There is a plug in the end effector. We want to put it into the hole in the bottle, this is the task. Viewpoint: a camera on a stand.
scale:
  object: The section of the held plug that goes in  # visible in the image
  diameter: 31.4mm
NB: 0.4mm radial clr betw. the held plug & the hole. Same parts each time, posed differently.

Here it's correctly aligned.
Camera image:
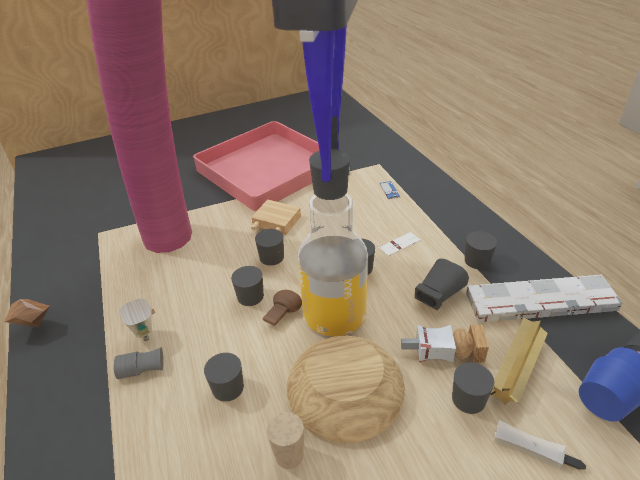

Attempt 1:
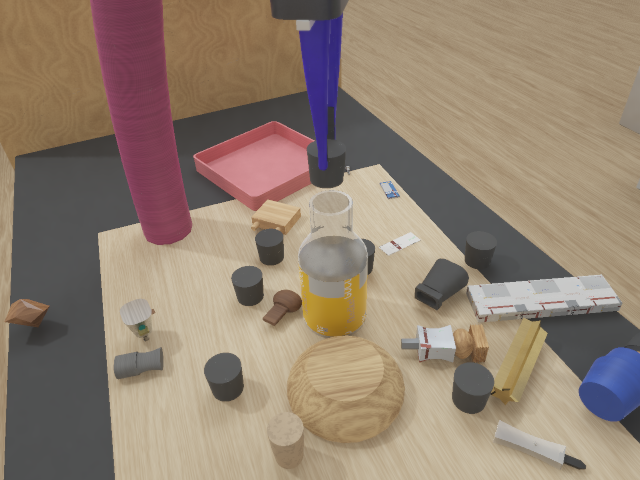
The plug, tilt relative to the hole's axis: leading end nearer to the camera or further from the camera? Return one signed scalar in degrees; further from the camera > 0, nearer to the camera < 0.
-1
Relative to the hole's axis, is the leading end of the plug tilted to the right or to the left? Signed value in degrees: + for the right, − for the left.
-1
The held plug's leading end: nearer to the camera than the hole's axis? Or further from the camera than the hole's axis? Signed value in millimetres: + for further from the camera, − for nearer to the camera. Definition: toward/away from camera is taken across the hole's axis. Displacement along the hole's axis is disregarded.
14.8
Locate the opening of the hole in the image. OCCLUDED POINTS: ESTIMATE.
(330, 202)

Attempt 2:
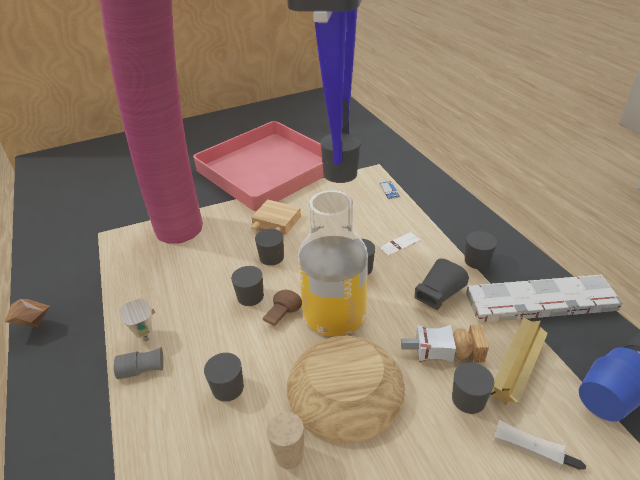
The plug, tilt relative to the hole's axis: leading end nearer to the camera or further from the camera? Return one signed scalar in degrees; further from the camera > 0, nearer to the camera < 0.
-2
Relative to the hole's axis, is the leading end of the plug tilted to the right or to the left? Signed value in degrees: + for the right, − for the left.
-1
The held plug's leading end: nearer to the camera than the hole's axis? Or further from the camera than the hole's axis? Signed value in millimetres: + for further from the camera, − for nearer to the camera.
12.4
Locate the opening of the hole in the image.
(330, 202)

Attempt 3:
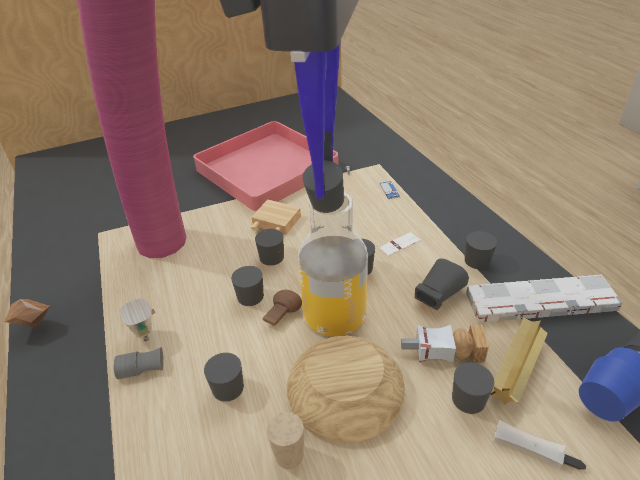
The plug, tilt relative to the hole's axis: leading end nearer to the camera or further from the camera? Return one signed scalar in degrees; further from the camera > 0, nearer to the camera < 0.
15
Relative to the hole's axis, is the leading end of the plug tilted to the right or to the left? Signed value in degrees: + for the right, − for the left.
6
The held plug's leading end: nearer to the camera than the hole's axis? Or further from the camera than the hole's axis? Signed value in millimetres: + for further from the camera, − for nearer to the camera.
-2.9
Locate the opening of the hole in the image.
(330, 202)
